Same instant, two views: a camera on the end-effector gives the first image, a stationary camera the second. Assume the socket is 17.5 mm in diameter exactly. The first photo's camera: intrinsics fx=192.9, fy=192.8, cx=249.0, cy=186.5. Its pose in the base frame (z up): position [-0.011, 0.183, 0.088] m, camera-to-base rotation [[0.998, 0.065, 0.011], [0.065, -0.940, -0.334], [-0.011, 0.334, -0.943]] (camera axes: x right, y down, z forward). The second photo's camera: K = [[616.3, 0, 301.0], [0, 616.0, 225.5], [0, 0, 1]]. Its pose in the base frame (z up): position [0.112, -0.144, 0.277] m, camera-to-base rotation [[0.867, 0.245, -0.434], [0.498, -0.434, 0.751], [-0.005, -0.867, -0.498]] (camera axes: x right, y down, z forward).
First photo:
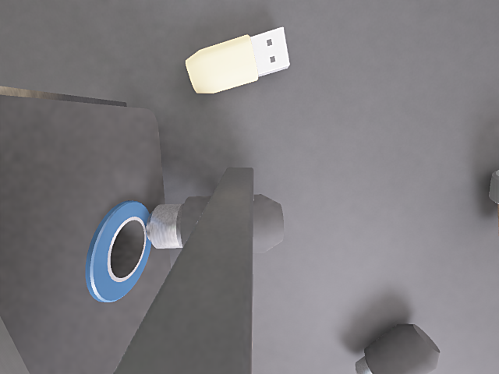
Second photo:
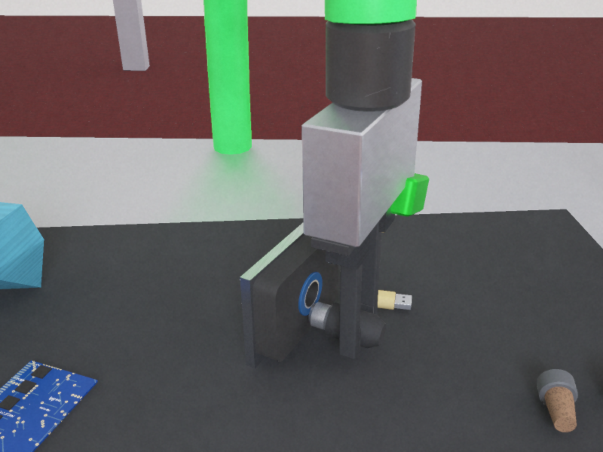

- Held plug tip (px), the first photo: [154, 226]
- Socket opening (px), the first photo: [129, 247]
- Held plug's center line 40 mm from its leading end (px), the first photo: [257, 222]
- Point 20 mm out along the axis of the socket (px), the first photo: [193, 251]
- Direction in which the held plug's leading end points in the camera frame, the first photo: [-1.00, 0.03, -0.01]
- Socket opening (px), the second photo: [311, 294]
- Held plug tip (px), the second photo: [312, 312]
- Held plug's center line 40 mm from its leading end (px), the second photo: [369, 330]
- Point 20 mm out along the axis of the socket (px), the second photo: [339, 303]
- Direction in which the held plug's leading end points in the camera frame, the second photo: [-0.91, -0.24, 0.35]
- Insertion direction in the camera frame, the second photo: [-0.87, -0.24, 0.43]
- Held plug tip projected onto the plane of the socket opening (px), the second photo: [311, 312]
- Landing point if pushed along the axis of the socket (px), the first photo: [152, 226]
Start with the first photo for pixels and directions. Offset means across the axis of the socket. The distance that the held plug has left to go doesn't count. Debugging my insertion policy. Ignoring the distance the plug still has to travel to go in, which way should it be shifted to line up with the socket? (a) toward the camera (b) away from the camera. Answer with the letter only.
a
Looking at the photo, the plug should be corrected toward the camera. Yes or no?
Yes
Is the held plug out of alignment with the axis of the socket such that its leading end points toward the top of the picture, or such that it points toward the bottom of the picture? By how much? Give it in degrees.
Down, 5°
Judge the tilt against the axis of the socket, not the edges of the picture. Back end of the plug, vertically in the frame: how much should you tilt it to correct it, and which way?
5°, down
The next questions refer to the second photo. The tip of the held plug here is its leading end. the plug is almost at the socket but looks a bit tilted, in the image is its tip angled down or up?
its tip is angled down.
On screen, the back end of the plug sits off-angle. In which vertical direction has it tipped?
Up
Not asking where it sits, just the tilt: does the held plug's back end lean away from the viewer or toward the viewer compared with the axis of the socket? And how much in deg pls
Away, 5°
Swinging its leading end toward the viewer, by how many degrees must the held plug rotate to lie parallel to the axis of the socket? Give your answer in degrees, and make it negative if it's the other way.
-5
